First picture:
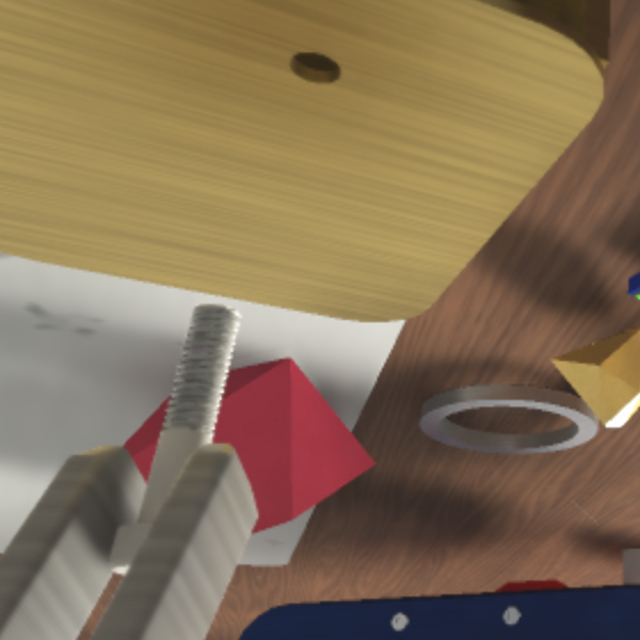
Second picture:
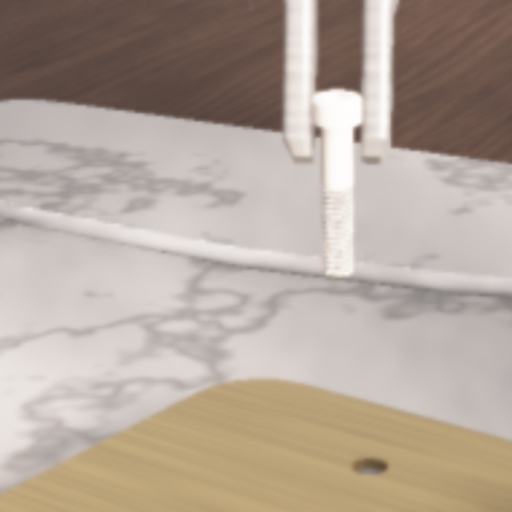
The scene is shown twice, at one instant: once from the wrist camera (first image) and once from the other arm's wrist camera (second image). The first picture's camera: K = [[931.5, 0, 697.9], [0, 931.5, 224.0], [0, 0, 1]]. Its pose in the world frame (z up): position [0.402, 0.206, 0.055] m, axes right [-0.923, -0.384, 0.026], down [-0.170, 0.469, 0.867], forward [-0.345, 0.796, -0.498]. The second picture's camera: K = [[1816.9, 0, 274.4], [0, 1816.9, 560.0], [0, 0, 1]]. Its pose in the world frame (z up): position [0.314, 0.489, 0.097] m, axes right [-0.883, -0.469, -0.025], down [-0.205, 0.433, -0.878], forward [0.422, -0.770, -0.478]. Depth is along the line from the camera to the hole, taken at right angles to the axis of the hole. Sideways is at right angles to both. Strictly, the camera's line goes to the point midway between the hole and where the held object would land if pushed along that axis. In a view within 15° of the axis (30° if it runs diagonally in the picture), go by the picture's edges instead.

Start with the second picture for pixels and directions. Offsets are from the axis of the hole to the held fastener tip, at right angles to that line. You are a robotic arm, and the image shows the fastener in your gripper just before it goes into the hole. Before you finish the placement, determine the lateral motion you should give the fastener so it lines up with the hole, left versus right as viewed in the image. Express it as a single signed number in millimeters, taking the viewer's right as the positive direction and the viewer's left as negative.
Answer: +4.0 mm

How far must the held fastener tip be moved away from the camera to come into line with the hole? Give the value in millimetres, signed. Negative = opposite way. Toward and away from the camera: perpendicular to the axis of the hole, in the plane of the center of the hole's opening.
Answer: +0.2

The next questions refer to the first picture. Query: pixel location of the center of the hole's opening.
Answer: (315, 68)

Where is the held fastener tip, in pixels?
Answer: (217, 312)

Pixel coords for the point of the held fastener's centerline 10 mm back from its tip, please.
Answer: (190, 420)

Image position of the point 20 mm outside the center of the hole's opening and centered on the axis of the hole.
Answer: (277, 235)

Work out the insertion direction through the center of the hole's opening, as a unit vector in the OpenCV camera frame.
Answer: [-0.03, -0.87, 0.50]

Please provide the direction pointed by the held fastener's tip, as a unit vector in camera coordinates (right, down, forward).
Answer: [-0.03, -0.87, 0.50]

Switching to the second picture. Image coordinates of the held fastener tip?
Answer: (337, 270)

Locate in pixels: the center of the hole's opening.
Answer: (369, 466)

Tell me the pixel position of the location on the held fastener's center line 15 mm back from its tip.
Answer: (336, 154)

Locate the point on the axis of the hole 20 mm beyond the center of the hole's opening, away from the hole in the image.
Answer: (369, 326)

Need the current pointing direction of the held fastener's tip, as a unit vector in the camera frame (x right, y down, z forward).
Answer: [0.02, 0.88, 0.48]

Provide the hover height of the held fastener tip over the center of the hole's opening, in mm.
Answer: 27.5

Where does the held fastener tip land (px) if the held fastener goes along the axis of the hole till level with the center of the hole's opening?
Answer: (339, 467)

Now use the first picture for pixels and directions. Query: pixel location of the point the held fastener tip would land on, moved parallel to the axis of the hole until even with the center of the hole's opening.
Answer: (278, 71)

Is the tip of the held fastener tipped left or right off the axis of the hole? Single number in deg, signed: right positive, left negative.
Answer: 0

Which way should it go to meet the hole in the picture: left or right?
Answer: Right

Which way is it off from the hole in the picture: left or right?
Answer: Left

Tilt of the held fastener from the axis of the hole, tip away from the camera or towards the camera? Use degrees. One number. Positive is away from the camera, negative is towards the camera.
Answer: 0
